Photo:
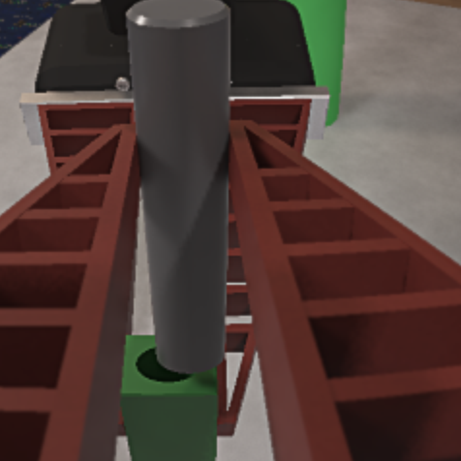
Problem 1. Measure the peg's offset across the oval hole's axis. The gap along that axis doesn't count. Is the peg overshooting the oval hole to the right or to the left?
right
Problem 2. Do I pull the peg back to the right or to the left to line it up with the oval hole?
left
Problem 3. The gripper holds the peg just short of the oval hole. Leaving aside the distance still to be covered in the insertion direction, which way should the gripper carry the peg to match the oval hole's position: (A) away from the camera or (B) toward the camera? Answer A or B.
A
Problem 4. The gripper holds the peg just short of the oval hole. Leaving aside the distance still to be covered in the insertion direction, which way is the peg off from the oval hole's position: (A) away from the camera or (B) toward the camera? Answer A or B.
B
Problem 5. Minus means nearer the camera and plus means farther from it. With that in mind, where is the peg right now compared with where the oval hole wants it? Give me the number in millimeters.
-3.3 mm
